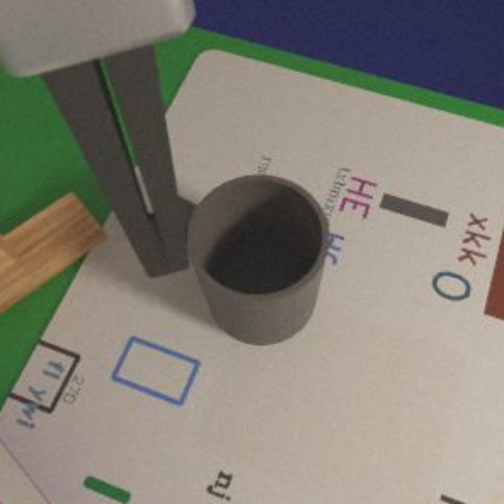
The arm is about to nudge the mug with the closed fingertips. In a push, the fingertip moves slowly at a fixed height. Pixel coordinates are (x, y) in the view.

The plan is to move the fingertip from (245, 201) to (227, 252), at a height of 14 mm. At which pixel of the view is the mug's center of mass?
(251, 266)

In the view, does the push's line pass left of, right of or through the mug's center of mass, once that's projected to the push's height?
Left of it

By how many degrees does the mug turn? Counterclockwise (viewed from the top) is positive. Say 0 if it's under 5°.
10
